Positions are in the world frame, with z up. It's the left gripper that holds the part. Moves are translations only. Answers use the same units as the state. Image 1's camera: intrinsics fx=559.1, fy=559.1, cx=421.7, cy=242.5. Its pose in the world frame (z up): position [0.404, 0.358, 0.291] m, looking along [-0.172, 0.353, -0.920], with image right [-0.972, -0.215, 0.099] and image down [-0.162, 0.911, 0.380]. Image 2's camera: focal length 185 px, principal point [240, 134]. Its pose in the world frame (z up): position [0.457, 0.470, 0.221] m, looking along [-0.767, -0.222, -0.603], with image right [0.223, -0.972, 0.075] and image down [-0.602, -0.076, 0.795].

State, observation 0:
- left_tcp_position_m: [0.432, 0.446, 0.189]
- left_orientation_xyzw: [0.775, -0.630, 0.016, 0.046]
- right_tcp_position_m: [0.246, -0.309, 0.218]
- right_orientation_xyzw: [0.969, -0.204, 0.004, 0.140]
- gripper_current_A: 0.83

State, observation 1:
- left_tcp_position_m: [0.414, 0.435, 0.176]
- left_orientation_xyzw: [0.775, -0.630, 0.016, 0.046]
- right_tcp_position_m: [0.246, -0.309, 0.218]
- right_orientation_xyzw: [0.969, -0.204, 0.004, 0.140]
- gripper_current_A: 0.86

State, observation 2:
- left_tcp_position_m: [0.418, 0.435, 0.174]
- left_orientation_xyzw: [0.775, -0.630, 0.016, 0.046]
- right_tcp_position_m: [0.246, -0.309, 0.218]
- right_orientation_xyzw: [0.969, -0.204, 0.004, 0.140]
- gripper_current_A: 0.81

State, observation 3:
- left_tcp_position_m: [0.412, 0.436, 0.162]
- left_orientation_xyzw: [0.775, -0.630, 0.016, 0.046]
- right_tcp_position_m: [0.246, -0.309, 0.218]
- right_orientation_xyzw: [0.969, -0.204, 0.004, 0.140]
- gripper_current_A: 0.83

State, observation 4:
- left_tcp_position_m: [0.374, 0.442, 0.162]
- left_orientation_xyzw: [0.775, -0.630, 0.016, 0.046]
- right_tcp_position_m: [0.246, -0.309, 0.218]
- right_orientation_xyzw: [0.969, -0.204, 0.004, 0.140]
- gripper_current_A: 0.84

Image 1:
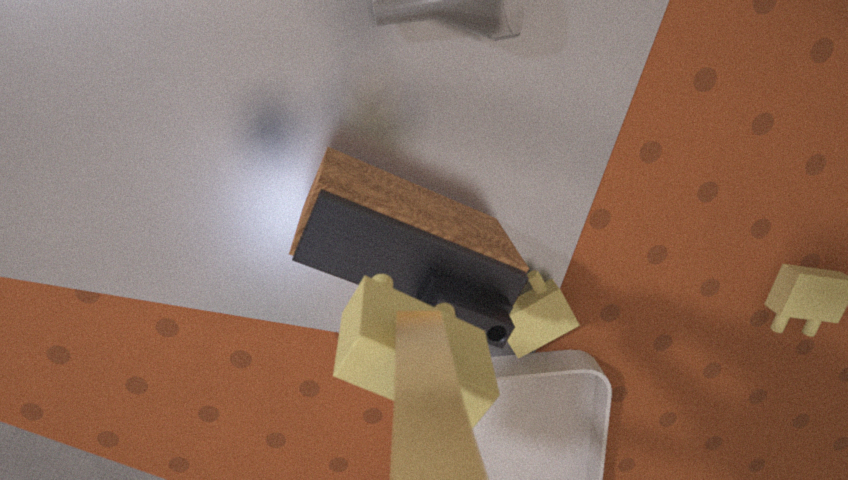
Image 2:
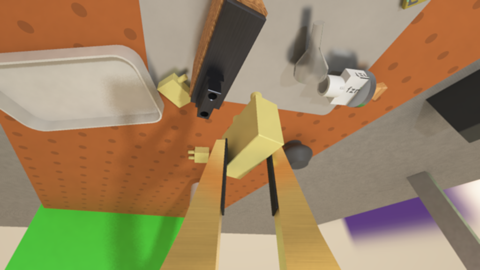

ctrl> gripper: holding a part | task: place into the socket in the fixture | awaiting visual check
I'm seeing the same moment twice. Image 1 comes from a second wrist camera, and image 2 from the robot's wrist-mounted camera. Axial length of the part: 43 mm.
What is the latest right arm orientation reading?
[0.969, -0.204, 0.004, 0.140]
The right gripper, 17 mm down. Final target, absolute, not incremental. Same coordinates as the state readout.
[0.246, -0.309, 0.201]
